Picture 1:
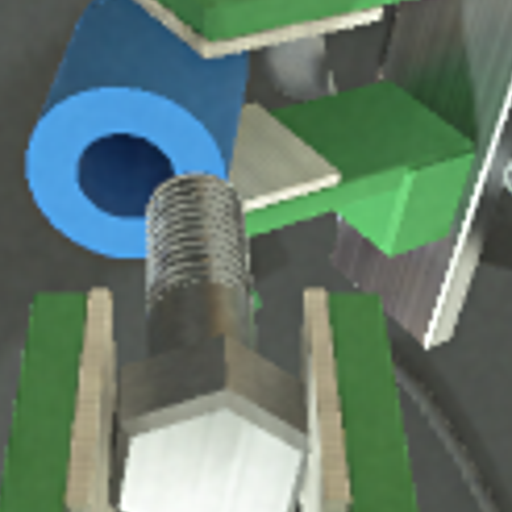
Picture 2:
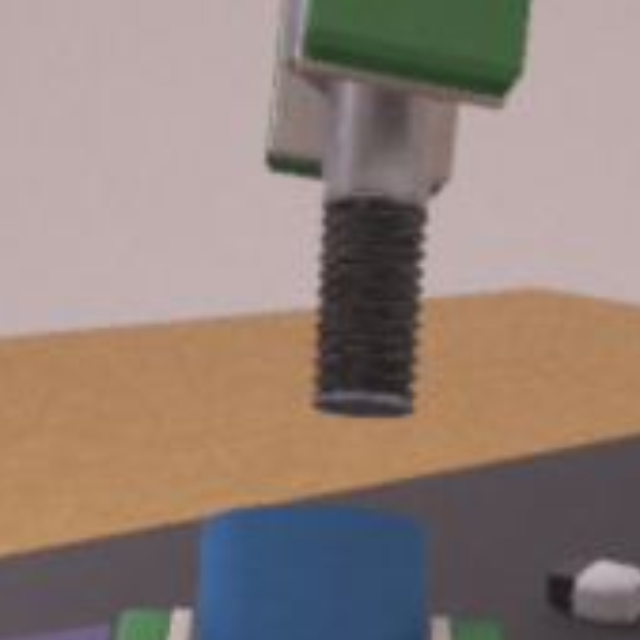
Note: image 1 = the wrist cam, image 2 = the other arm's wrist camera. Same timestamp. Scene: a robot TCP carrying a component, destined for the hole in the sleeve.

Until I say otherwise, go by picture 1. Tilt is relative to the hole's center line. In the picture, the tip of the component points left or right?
left
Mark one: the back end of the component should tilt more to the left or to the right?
left
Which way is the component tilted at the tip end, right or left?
Left
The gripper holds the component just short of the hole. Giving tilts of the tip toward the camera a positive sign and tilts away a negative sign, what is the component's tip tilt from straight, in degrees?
-2°
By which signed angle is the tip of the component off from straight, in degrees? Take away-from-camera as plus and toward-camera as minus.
+2°
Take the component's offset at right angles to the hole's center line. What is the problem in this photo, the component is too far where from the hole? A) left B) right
B
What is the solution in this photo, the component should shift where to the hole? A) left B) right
A
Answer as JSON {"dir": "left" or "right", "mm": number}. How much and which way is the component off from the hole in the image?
{"dir": "right", "mm": 7.8}
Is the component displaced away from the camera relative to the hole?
No
